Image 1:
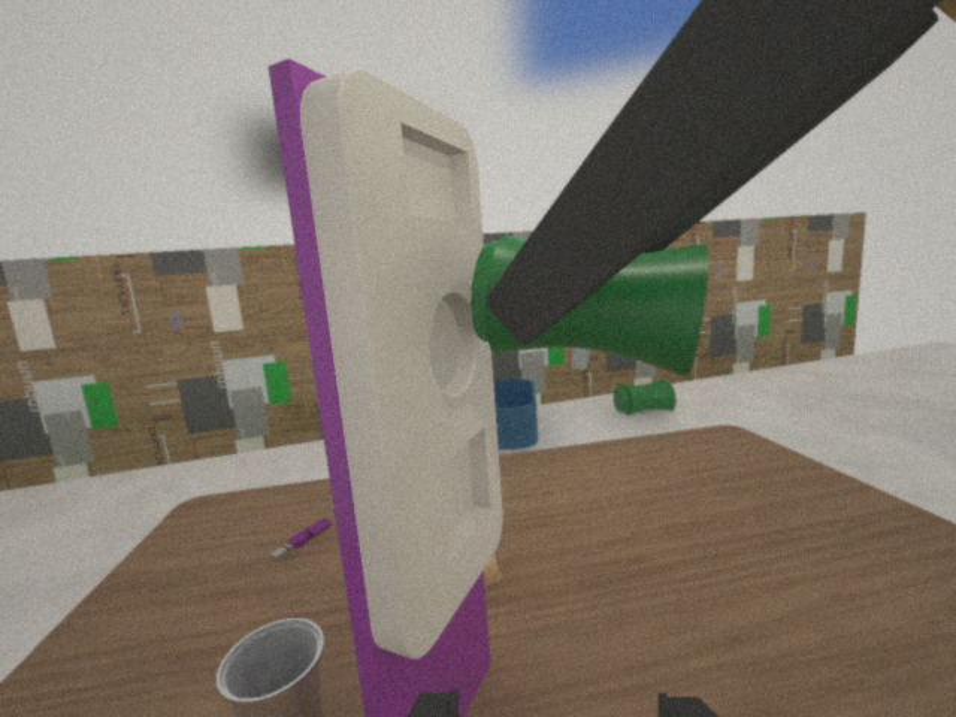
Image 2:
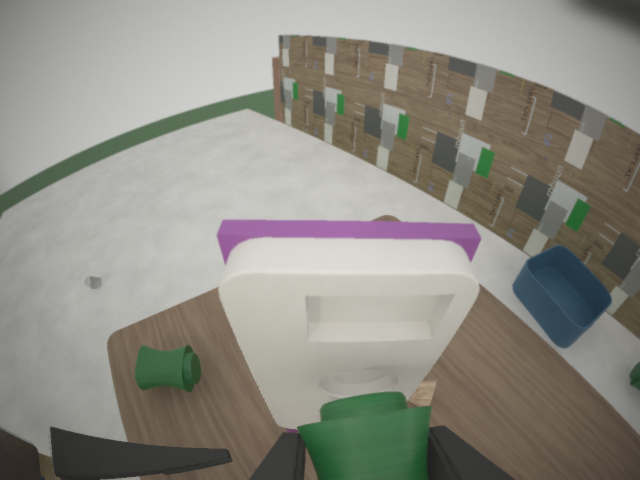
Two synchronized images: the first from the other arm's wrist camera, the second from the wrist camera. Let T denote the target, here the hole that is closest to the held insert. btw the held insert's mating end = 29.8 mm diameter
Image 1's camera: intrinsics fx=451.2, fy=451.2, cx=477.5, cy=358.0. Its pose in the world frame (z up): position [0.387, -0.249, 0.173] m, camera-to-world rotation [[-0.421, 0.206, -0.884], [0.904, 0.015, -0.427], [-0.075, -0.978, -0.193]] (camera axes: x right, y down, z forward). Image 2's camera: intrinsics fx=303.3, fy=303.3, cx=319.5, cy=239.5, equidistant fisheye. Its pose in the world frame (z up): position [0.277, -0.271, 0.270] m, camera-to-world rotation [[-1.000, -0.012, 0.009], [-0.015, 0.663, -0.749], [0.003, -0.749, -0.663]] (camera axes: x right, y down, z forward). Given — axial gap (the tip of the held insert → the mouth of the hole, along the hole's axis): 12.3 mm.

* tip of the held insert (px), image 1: (486, 291)
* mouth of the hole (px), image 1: (456, 344)
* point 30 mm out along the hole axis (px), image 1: (547, 345)
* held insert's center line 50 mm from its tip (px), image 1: (666, 306)
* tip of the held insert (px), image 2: (362, 401)
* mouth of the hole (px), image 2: (358, 385)
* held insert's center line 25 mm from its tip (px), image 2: (372, 470)
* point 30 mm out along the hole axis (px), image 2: (361, 456)
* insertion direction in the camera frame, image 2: [0.02, -0.66, 0.75]
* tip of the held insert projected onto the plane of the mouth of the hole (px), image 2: (360, 370)
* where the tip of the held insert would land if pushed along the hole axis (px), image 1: (450, 293)
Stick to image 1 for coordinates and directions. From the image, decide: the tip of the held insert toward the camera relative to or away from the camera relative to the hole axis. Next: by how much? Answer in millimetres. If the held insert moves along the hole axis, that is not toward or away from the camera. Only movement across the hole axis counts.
toward, 2.8 mm
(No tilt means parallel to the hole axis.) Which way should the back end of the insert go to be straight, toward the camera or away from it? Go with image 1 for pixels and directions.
Toward the camera, by 7.3°.
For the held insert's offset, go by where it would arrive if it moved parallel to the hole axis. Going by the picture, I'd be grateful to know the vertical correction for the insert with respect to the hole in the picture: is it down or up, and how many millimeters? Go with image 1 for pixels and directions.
Down, 16.0 mm
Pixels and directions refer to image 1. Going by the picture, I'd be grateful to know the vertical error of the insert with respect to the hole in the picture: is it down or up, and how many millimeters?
Up, 16.0 mm
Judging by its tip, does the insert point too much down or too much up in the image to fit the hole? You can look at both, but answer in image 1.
up
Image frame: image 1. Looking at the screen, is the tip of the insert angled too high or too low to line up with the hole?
Too high
